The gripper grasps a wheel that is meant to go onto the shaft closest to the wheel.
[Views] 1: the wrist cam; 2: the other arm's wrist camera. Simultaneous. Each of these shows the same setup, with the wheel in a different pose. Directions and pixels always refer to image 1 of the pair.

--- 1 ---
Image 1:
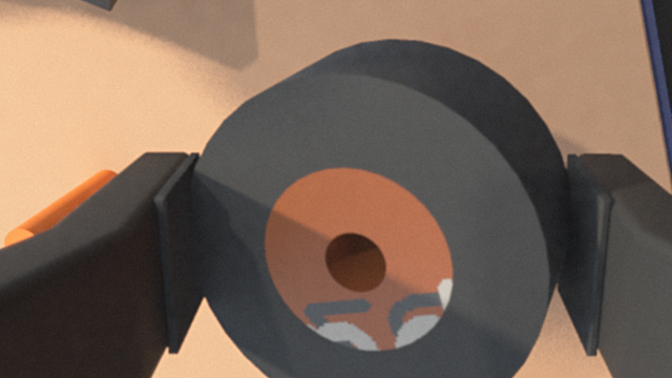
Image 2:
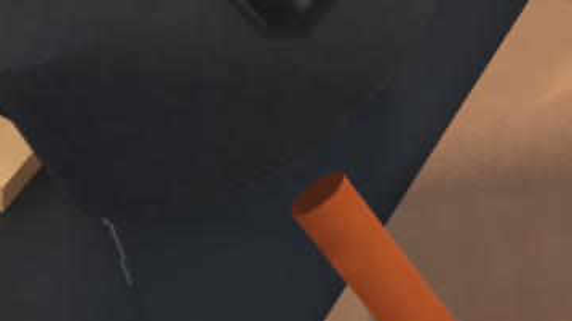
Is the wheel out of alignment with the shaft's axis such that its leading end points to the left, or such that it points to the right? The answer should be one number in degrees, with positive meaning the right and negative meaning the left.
9
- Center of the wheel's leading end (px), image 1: (407, 201)

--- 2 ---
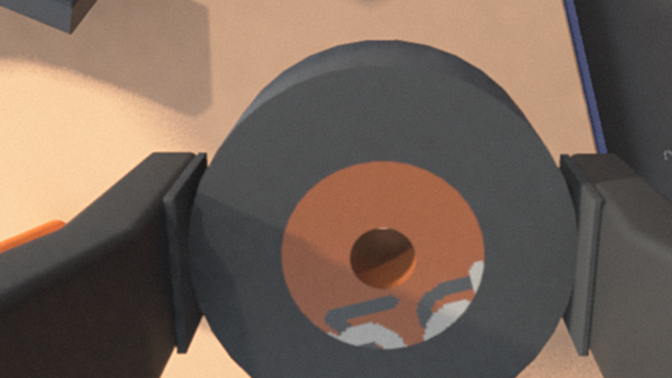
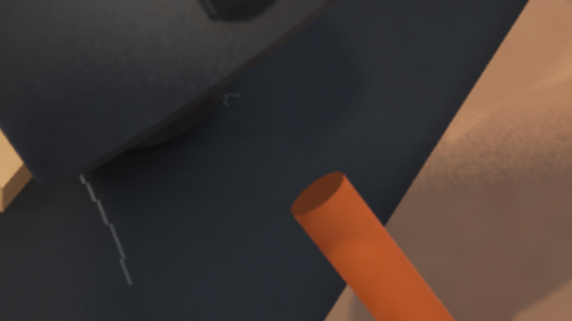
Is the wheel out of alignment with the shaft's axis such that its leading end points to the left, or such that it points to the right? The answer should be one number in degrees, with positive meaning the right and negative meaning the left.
-6
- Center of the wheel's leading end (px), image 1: (383, 202)

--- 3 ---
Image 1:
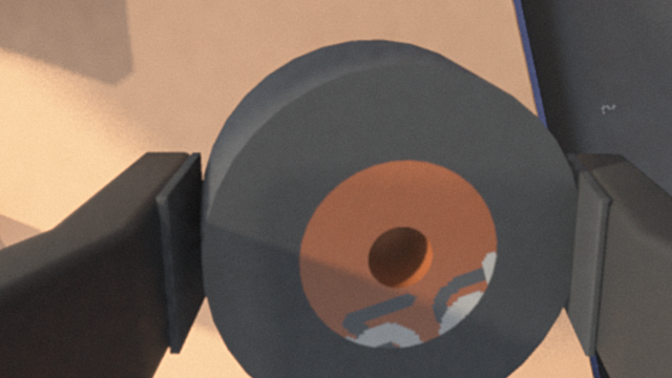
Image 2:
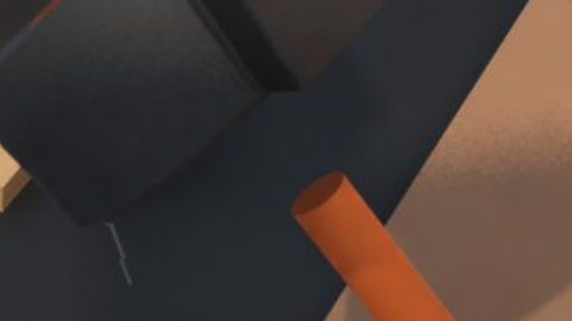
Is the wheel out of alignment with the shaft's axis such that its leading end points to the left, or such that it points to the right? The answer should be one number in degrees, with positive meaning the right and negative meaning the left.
-8
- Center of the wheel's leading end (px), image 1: (367, 202)

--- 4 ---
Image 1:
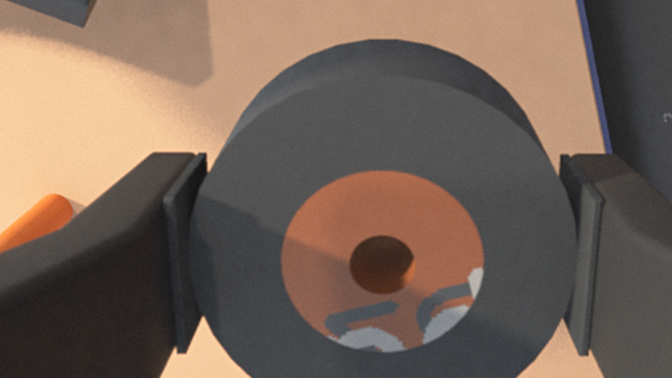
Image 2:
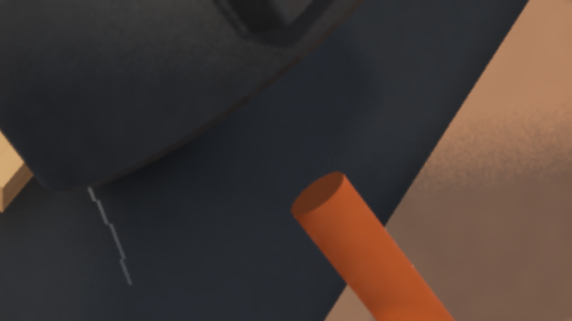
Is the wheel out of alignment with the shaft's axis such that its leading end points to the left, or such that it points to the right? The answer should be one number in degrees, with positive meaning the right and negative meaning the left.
1
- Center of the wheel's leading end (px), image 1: (383, 200)

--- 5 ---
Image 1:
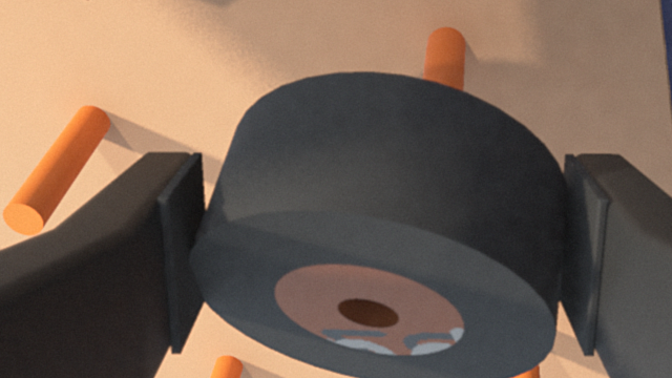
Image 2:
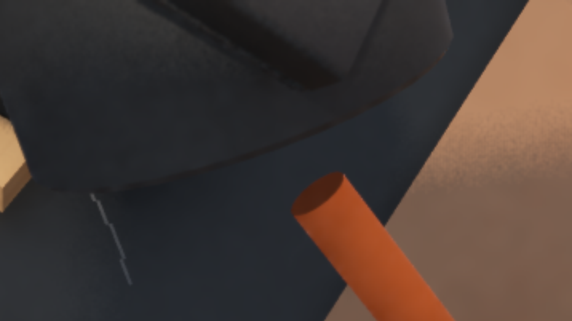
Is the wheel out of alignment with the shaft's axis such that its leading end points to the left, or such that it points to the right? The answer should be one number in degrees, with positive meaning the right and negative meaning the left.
4
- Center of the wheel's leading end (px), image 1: (397, 182)

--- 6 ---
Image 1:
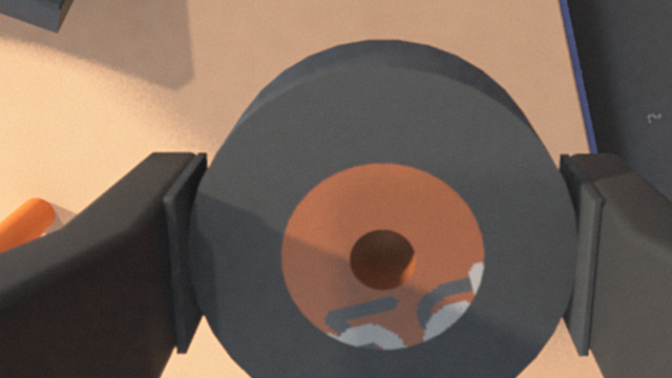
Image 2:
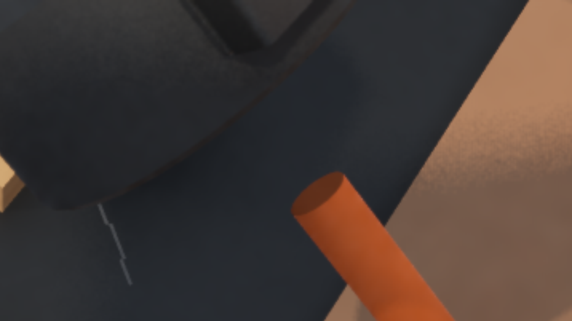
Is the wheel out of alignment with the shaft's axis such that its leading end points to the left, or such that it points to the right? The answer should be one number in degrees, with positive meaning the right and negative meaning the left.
0
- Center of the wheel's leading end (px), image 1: (383, 202)
